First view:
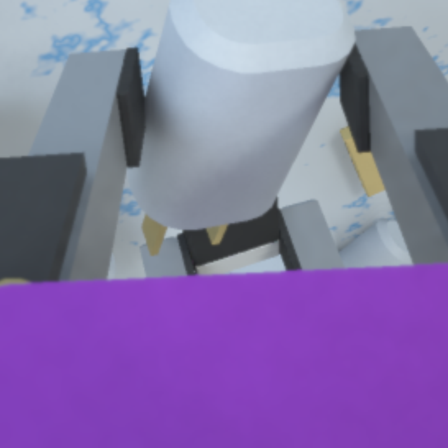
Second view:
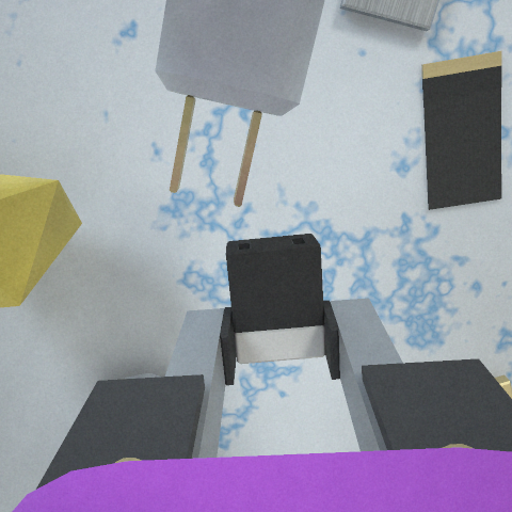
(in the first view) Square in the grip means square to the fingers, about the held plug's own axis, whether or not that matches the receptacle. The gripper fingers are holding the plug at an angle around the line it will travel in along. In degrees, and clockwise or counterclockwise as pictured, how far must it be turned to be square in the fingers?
18 degrees, clockwise
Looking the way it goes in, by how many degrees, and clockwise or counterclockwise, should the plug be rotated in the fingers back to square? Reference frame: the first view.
It should be rotated 18° clockwise back to square.
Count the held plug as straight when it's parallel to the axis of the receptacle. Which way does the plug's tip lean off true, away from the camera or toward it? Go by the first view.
Toward
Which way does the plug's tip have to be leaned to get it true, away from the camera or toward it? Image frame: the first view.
Away
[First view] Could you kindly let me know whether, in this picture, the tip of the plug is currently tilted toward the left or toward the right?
The tip is tilted toward the left.
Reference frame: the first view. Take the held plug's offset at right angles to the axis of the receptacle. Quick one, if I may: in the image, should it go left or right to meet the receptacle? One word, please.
right
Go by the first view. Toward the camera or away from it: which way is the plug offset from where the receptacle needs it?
Toward
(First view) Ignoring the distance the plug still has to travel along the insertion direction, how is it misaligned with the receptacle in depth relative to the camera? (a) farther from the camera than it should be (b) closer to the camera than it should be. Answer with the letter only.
b
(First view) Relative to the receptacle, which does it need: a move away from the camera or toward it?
away
